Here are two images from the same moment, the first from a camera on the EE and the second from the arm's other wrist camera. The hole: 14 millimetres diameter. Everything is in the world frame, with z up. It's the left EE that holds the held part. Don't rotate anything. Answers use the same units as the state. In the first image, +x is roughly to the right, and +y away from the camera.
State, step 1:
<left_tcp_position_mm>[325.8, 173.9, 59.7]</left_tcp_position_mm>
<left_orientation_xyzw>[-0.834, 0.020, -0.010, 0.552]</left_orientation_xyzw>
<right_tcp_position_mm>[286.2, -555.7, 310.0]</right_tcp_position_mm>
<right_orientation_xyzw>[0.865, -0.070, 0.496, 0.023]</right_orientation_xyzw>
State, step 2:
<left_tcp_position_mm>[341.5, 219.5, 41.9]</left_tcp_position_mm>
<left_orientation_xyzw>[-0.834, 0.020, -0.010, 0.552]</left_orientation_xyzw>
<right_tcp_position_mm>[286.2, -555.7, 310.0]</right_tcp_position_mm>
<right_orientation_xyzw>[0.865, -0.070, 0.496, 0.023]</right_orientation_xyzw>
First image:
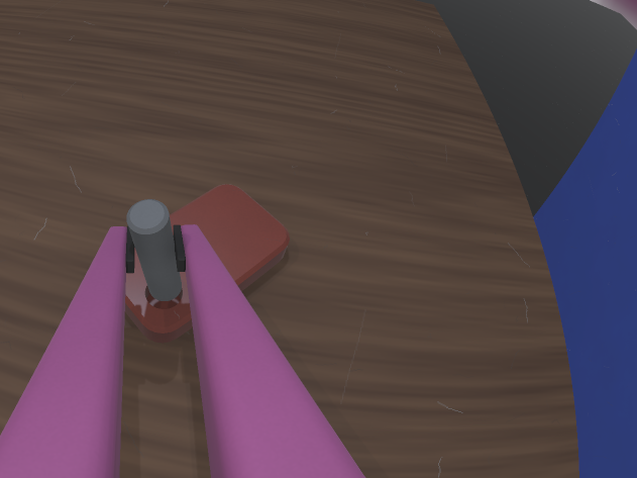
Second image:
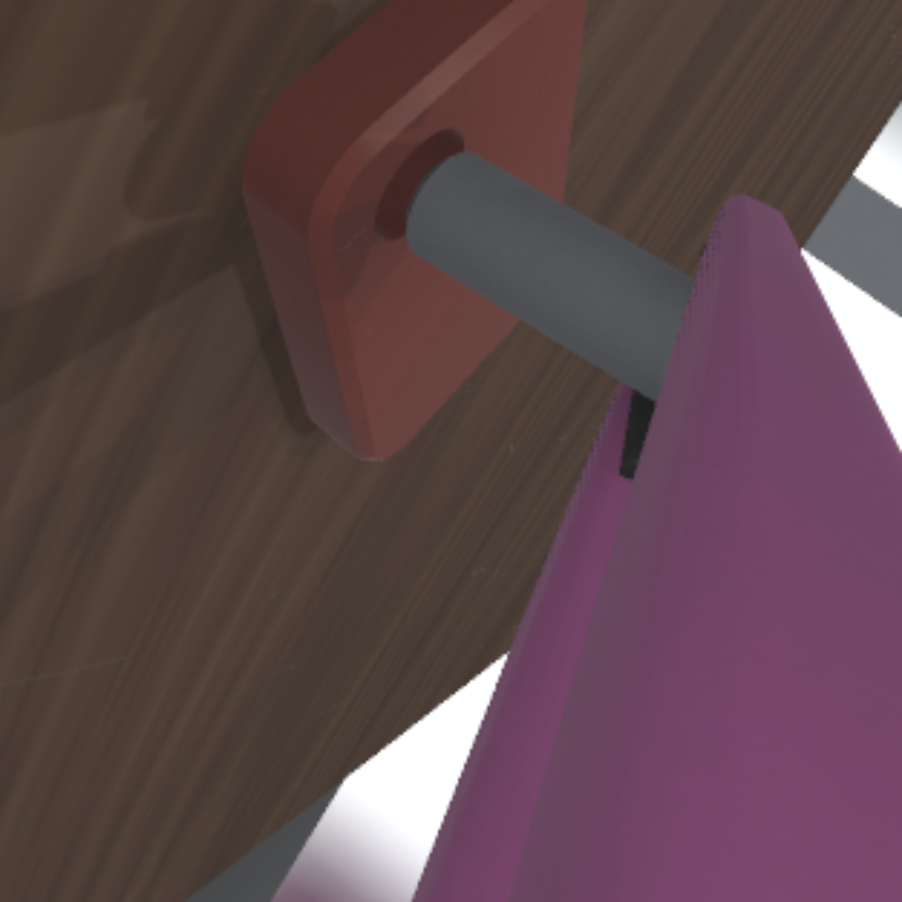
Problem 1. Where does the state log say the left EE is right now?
[341.5, 219.5, 41.9]

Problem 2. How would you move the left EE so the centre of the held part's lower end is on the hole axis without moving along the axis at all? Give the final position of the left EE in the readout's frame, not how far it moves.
[340.8, 218.6, 41.9]
